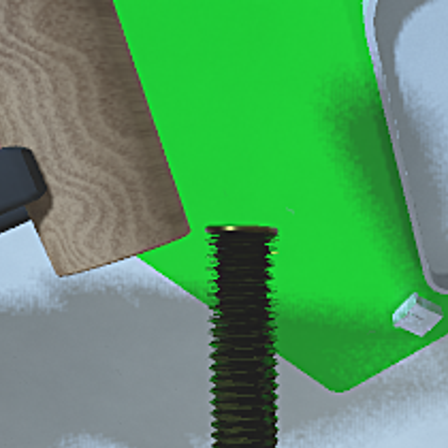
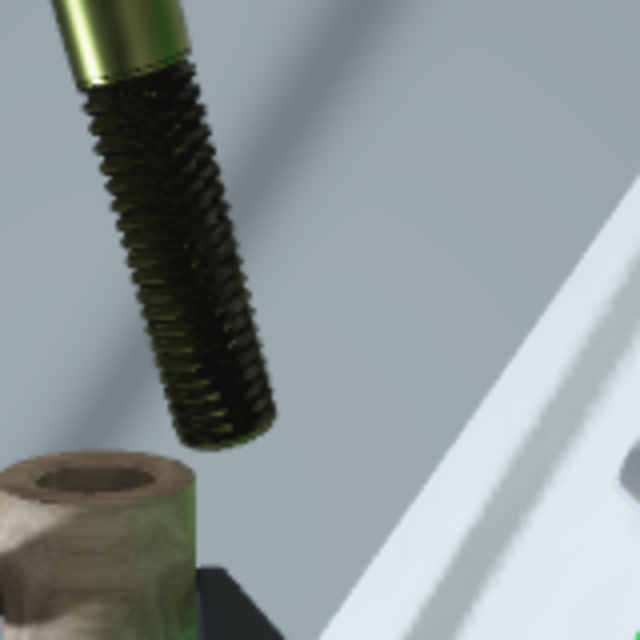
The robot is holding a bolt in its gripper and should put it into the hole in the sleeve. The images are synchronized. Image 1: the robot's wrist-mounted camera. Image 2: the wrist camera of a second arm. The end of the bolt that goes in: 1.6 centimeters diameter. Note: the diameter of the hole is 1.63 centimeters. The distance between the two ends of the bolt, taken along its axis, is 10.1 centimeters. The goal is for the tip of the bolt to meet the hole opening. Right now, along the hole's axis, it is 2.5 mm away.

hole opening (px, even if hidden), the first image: (125, 254)
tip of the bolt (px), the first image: (241, 227)
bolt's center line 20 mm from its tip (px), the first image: (243, 327)
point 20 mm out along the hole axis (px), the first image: (164, 353)
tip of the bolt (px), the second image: (227, 426)
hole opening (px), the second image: (95, 474)
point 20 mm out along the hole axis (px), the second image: (90, 325)
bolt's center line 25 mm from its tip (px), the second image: (186, 268)
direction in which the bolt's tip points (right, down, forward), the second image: [0.24, 0.83, 0.51]
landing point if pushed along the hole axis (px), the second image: (227, 443)
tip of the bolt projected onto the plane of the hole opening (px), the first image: (238, 214)

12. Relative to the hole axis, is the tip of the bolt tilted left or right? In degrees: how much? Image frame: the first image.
18 degrees right

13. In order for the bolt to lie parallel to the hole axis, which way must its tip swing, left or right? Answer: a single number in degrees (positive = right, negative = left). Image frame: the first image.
-18

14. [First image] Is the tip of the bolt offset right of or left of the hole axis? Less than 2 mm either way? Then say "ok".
right

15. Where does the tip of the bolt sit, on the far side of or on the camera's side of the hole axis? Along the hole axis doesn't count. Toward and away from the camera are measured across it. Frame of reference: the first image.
far side

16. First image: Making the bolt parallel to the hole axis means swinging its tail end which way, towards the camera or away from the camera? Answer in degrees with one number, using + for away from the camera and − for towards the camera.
6

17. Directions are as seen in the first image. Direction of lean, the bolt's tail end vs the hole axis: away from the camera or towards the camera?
towards
